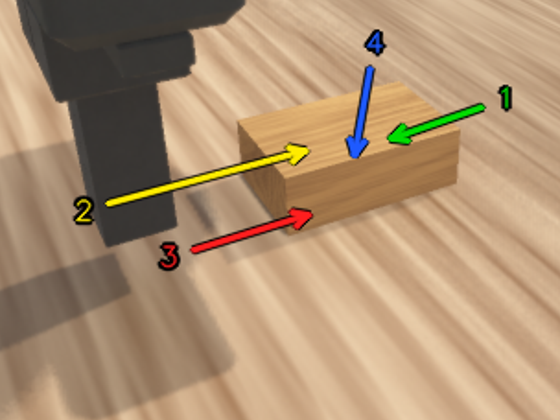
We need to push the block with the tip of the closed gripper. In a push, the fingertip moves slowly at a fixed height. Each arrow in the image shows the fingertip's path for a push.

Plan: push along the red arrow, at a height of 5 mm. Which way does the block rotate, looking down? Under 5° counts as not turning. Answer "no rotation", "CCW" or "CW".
CCW
